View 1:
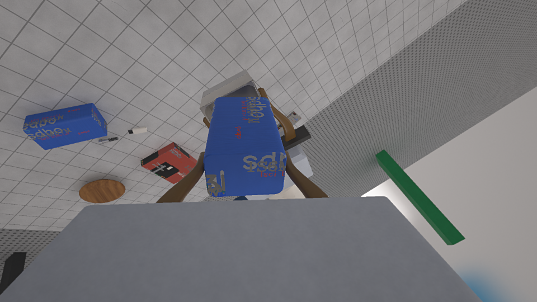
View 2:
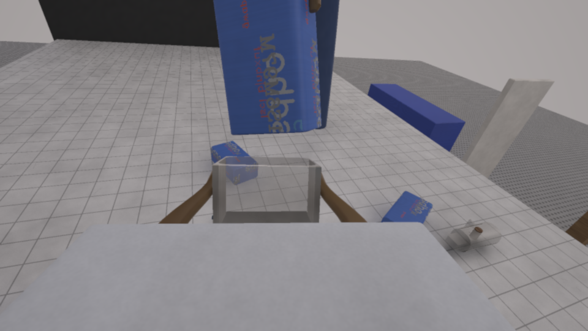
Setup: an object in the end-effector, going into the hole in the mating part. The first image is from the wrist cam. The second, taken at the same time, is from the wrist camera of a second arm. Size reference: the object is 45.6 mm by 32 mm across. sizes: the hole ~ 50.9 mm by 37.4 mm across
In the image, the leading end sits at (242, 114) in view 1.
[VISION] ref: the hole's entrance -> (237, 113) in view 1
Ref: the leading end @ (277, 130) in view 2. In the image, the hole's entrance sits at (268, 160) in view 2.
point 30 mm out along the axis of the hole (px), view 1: (239, 124)
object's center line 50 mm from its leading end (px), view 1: (244, 146)
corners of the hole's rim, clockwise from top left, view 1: (201, 108), (252, 81), (269, 117), (223, 141)
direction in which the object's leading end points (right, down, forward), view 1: [-0.12, -0.56, 0.82]
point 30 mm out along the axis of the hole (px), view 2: (268, 106)
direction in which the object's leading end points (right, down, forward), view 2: [0.08, 0.97, 0.22]
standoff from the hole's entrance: 17 mm
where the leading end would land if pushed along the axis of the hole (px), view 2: (276, 160)
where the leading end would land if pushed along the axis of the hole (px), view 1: (240, 108)
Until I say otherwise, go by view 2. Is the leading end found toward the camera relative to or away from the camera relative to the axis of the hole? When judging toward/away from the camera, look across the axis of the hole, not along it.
away
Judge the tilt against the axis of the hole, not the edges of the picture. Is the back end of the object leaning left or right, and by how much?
Left, 7°
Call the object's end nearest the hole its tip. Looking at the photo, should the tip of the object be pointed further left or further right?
It should be pointed further left.
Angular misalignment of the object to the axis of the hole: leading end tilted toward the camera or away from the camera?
away
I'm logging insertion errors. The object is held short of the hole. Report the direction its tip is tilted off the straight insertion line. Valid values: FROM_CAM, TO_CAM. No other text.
FROM_CAM
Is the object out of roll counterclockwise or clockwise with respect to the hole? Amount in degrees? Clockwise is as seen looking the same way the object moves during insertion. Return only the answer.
clockwise, 27 deg
